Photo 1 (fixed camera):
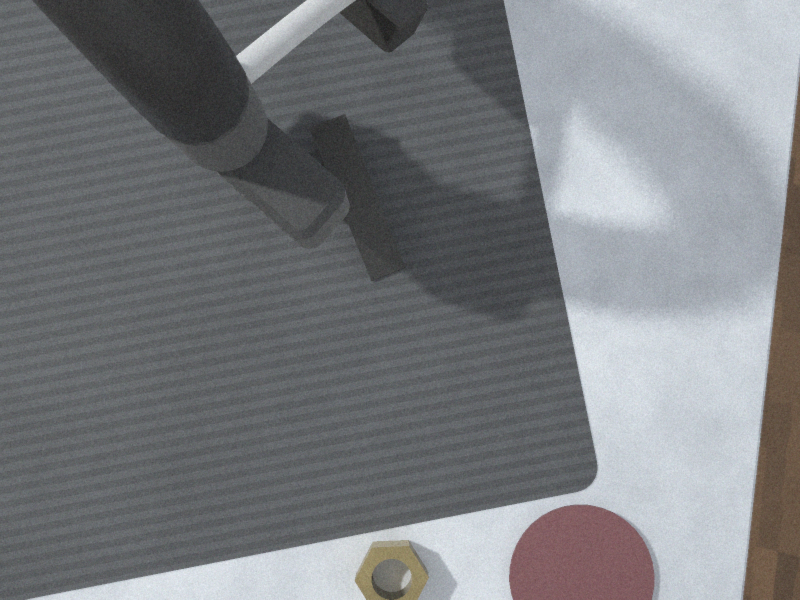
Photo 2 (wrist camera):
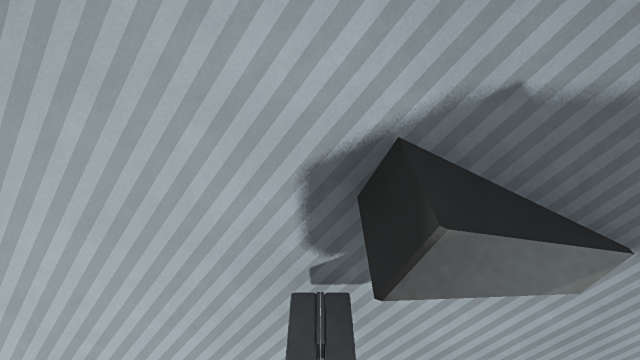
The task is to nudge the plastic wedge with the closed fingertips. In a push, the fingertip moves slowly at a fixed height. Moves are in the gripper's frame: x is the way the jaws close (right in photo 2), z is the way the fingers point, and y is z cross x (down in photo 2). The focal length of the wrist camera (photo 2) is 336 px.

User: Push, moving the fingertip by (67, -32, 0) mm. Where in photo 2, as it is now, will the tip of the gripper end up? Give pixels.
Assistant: (541, 230)

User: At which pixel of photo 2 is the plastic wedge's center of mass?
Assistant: (484, 236)

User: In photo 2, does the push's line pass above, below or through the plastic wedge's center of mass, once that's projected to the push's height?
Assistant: Below it

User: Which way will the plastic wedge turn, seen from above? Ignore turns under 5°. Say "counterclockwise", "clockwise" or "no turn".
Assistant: counterclockwise

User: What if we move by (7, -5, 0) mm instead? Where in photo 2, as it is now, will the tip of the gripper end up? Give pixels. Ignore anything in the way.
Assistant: (340, 291)
